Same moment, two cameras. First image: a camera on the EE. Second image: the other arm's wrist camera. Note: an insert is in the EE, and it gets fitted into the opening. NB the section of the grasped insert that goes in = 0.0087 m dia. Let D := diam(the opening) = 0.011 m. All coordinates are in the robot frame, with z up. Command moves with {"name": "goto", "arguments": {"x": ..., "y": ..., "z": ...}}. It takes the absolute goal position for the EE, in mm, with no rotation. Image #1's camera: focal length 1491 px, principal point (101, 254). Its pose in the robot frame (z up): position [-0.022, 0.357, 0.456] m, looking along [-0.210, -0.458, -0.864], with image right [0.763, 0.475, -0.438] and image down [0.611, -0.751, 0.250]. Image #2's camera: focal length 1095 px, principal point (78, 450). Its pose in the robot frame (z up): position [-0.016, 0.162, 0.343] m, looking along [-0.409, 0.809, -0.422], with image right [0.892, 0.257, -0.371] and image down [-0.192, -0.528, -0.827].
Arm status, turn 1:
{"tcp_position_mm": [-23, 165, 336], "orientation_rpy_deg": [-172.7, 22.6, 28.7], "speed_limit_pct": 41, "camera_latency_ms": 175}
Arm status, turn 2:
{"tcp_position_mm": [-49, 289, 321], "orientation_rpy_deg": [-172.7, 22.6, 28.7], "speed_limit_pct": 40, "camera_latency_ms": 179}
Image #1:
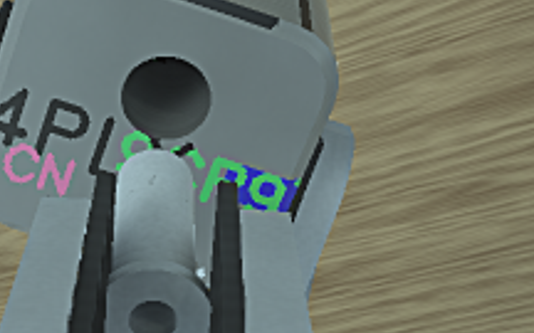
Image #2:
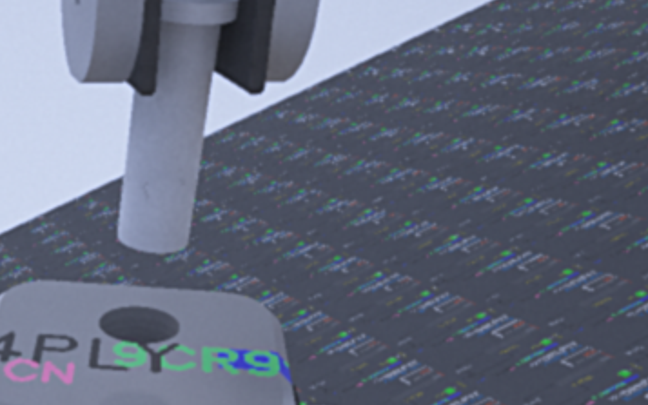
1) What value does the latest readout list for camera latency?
179 ms
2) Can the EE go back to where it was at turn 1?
{"name": "goto", "arguments": {"x": -23, "y": 165, "z": 336}}
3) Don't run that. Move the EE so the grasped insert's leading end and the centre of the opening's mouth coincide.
{"name": "goto", "arguments": {"x": -56, "y": 293, "z": 309}}
